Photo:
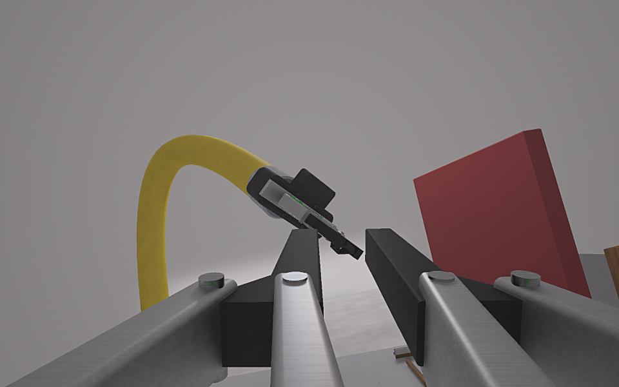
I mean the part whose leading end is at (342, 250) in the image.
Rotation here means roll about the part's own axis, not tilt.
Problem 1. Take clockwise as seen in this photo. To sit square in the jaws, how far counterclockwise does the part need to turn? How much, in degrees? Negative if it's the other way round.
12

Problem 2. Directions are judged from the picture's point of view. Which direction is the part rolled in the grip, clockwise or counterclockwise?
clockwise

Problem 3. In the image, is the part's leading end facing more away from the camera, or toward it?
toward
